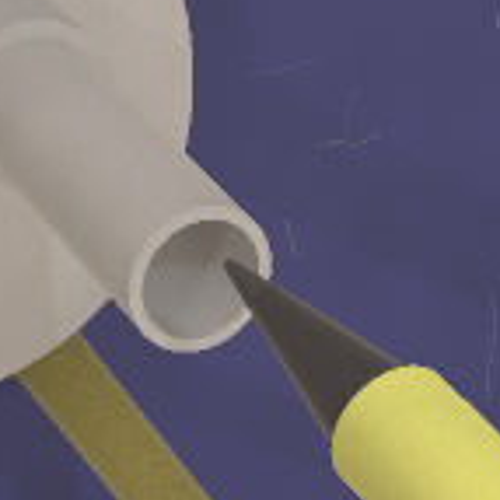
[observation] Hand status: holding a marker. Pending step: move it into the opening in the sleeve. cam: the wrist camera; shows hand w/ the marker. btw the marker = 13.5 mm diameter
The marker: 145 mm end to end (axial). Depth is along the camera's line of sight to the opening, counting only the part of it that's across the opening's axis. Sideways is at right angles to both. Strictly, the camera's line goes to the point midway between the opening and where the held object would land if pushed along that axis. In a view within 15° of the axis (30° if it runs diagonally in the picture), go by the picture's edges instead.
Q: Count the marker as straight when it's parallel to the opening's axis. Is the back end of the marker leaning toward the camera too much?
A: No
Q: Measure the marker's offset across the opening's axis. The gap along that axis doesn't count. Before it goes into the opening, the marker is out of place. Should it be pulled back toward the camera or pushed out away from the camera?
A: Pushed out
